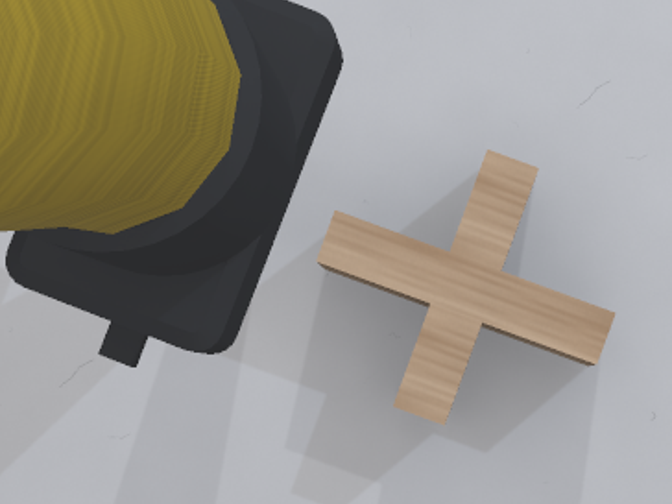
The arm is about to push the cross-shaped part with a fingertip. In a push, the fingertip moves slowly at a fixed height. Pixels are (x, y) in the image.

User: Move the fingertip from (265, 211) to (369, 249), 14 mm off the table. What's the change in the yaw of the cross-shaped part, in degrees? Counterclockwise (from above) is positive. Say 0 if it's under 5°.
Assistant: 0
